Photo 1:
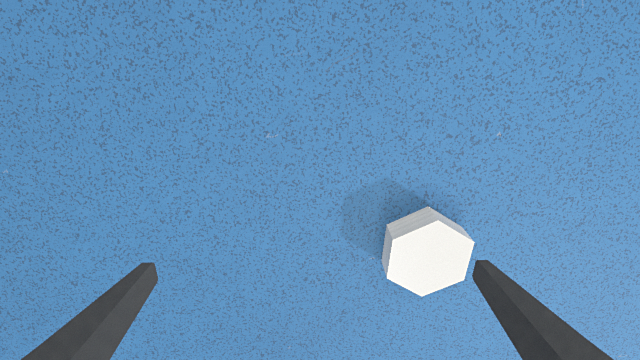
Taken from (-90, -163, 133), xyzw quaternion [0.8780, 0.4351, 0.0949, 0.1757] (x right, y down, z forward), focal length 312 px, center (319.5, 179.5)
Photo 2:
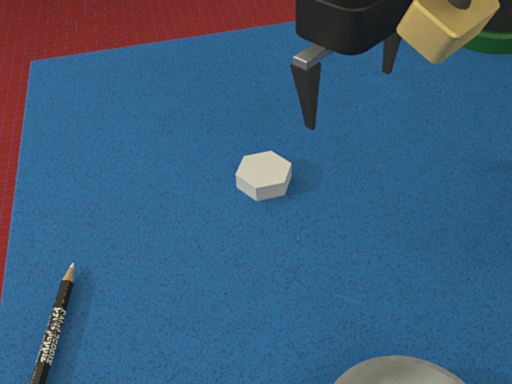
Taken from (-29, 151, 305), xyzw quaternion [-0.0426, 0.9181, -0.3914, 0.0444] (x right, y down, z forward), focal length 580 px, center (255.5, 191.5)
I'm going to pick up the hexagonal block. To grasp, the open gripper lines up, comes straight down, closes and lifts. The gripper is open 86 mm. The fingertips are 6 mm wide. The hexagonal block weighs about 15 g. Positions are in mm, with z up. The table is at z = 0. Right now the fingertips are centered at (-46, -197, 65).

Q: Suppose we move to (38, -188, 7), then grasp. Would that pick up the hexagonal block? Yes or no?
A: No
